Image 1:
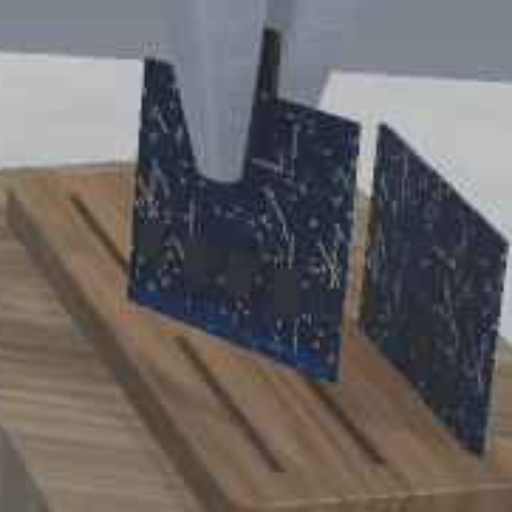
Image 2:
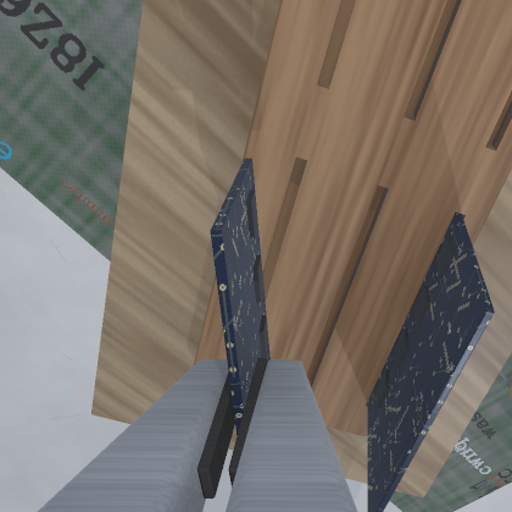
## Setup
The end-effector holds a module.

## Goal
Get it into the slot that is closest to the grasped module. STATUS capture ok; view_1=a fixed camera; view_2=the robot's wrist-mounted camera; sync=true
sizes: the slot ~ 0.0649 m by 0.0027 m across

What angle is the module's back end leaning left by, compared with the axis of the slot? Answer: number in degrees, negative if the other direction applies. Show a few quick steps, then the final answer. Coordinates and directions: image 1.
Leading end at (227, 340)
30 mm back along its center line: (240, 191)
If it were straight, that would be at (239, 197)
The difference has a component of 0.3 px right
At about 5.24 px/mm, that's 0.3 / 5.24 = 0.1 mm
Its back end leans asin(0.1 / 30) = 0° that way
Answer: 0
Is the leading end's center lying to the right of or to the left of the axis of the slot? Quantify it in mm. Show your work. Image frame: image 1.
Leading end at (227, 340), slot at (226, 401)
Gap along the axis ≈ 12.4 mm
Pushed straight in, it lands at (222, 397)
Its miss has a component of 3.8 px left
Scale that way ≈ 5.11 px/mm
Offset = 3.8 / 5.11 = 0.7 mm
Answer: 0.7 mm left
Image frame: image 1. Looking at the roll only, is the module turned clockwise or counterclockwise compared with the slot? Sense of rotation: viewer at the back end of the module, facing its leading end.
Counterclockwise
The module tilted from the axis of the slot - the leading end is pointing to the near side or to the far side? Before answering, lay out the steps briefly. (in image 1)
If it were straight, the module would be seen about 66° from end-on
It's seen about 74° from end-on
Its back end leans 74 - 66 = 8° to the far side, so its leading end points to the near side
Answer: Near side
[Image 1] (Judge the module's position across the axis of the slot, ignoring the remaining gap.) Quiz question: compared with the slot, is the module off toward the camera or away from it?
Away from it
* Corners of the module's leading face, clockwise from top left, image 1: (130, 301), (136, 300), (332, 382), (326, 383)
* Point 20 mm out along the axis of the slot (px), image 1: (233, 308)
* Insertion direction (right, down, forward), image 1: [0.00, 0.89, 0.46]
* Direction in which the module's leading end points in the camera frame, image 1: [-0.03, 0.94, 0.34]
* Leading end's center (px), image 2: (261, 294)
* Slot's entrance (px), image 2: (267, 276)
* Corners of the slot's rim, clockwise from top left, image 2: (296, 157), (307, 160), (243, 372), (234, 369)
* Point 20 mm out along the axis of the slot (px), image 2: (254, 317)
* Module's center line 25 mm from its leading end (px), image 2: (252, 344)
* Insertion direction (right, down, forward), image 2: [0.01, -0.56, 0.83]
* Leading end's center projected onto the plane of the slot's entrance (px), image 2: (268, 270)
